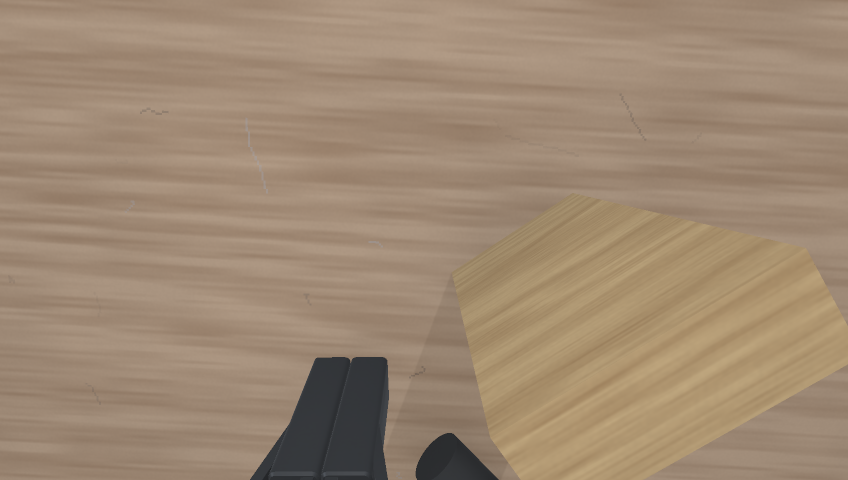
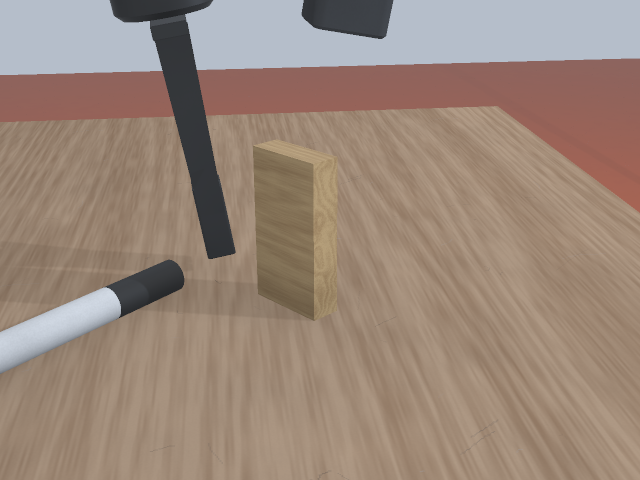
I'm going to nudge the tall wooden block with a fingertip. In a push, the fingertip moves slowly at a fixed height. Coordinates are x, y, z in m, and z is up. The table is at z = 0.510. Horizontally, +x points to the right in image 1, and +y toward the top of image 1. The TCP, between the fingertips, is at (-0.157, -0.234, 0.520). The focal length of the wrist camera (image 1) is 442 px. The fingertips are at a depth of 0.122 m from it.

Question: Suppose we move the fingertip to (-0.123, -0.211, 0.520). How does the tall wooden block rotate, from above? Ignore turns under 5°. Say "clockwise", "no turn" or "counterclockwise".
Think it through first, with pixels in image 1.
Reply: The push goes from (352, 379) to (479, 298).
In image 1, it goes mostly right.
The center of mass is at (567, 295). Projected to the push's height, it's at (533, 262).
The push's line passes through the center of mass.
Pushing right, through the center of mass, slides it with almost no turn.
Answer: no turn

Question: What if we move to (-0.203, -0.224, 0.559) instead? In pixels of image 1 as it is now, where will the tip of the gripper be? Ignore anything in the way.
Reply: (70, 429)

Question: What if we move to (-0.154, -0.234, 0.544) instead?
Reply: (352, 430)

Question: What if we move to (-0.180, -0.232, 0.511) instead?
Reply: (280, 356)

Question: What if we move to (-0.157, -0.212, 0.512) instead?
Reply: (354, 293)

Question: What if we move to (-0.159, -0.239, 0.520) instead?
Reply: (345, 396)

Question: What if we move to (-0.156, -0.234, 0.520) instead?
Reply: (358, 379)
